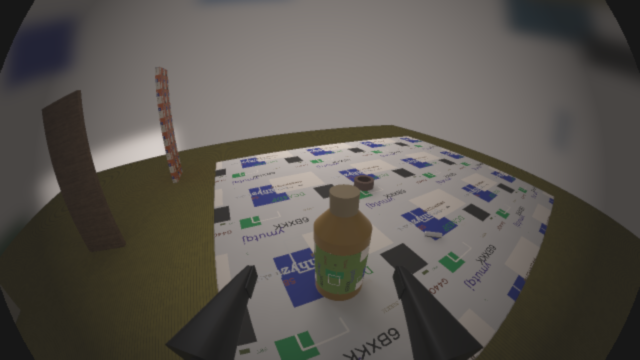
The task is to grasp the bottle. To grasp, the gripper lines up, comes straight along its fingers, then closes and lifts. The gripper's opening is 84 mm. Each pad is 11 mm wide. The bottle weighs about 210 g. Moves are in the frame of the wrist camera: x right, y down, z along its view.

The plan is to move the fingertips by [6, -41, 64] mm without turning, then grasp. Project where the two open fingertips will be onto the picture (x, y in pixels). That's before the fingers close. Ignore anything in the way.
[282, 196] and [378, 196]

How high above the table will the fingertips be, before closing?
132 mm

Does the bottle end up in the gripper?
No

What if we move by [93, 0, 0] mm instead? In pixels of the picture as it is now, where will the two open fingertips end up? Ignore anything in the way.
[405, 268] and [498, 251]

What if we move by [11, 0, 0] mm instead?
[274, 271] and [410, 269]
